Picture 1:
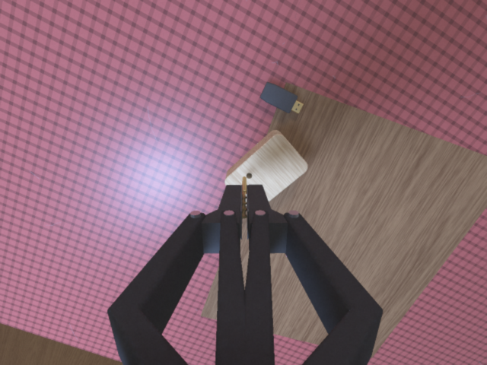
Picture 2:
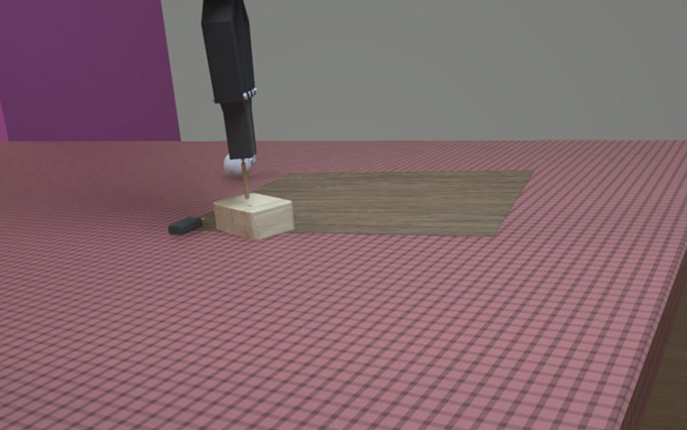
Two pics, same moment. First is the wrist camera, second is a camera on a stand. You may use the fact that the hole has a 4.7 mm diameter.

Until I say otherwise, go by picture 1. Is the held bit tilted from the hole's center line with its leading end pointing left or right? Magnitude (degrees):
0.0°

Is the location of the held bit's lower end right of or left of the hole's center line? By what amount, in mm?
left, 3.8 mm
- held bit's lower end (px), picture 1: (244, 178)
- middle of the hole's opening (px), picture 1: (249, 175)
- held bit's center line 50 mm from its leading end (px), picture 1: (244, 208)
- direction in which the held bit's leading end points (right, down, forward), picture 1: [0.00, -0.35, 0.94]
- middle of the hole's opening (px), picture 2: (249, 205)
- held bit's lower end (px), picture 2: (247, 198)
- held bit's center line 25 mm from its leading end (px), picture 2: (243, 165)
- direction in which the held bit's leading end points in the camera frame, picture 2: [0.09, 0.97, 0.25]
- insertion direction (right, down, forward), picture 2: [0.09, 0.97, 0.25]
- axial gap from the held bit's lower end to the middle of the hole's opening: 6.2 mm
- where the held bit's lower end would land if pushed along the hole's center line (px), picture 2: (248, 207)
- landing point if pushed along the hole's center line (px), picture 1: (244, 175)

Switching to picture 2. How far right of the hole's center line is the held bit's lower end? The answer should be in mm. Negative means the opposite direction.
-0.9

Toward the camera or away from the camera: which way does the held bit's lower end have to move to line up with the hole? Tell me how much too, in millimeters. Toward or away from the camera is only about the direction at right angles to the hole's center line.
away, 3.7 mm
